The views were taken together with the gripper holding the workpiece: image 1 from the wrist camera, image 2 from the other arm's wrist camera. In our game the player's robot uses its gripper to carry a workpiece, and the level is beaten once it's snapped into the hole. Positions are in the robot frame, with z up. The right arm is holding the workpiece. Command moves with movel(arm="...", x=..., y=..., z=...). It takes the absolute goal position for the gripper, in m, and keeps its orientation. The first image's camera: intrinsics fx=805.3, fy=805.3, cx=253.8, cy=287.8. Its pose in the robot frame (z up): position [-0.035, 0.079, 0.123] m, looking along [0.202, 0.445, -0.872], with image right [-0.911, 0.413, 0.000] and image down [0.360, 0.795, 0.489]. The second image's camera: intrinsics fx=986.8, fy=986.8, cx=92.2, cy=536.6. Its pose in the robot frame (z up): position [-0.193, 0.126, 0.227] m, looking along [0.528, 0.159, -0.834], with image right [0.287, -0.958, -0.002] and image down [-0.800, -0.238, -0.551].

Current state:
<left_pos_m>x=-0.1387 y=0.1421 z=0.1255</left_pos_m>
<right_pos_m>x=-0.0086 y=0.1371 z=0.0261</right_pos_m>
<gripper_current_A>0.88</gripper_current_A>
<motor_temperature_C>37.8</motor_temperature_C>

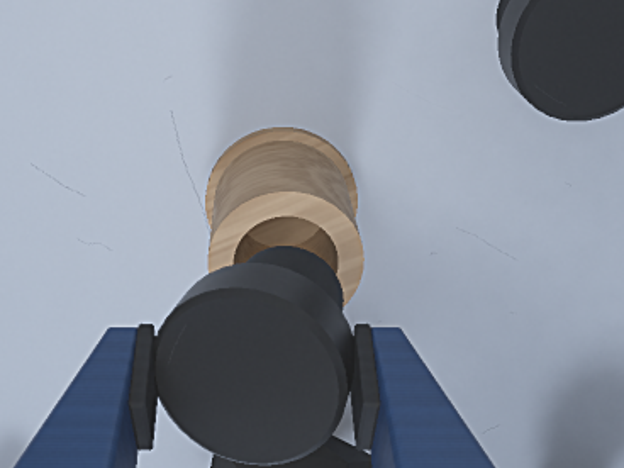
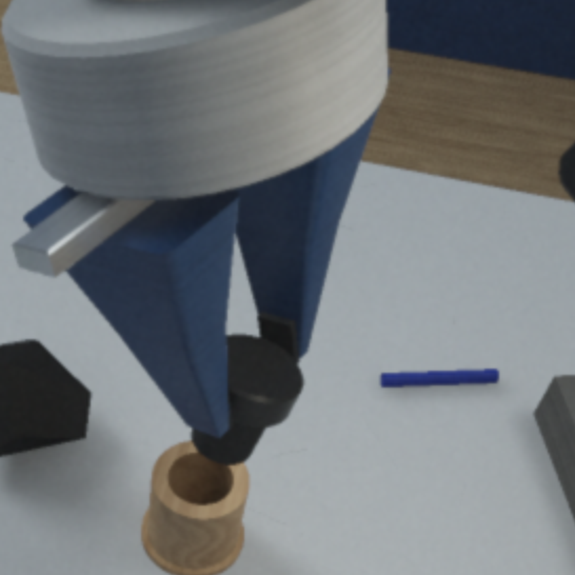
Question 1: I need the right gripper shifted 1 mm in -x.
movel(arm="right", x=-0.0096, y=0.1371, z=0.0261)

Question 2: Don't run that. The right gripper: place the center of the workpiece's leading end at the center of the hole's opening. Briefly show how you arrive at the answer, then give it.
Now at x=-0.0086 y=0.1371 z=0.0261
Move by x=0.0017 y=0.0045 z=-0.0211
x: -0.0086 + 0.0017 = -0.0069
y: 0.1371 + 0.0045 = 0.1416
z: 0.0261 - 0.0211 = 0.0050
Answer: movel(arm="right", x=-0.0069, y=0.1416, z=0.0050)
